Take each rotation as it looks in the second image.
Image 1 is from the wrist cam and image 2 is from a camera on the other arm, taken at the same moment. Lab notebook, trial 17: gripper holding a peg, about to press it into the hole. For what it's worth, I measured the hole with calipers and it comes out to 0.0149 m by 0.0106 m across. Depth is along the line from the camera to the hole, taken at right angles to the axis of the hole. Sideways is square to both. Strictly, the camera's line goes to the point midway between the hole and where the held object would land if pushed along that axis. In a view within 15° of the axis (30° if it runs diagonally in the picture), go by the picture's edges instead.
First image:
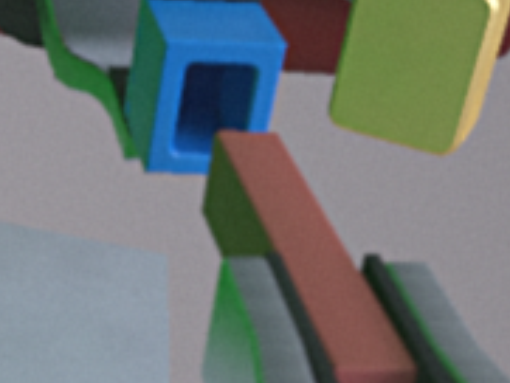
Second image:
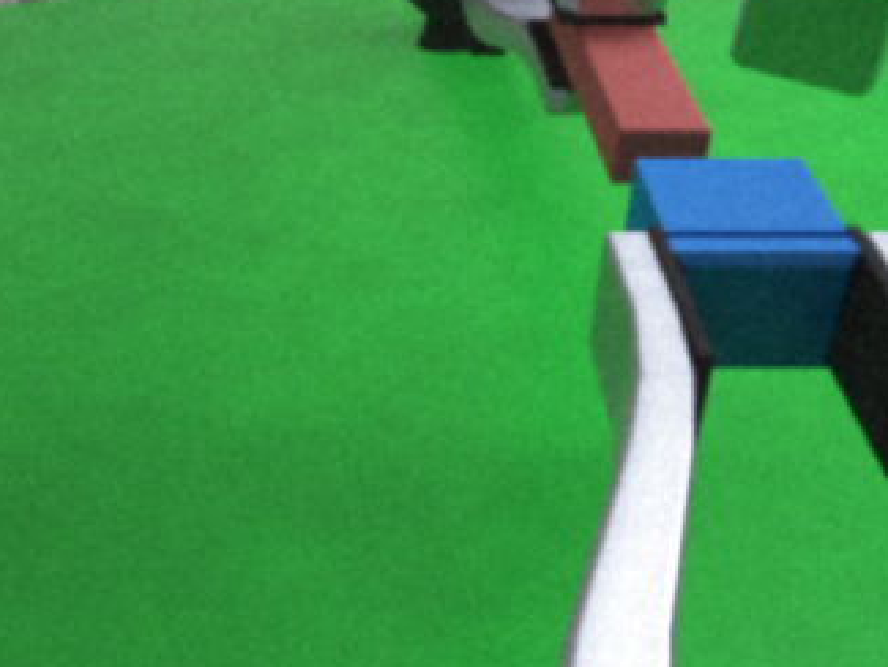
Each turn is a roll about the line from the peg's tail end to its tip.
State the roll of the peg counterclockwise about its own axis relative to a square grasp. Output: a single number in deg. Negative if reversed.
0.0

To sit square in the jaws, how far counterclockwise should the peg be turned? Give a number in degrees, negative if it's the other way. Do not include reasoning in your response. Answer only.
0.0

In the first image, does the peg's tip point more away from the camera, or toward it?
Away
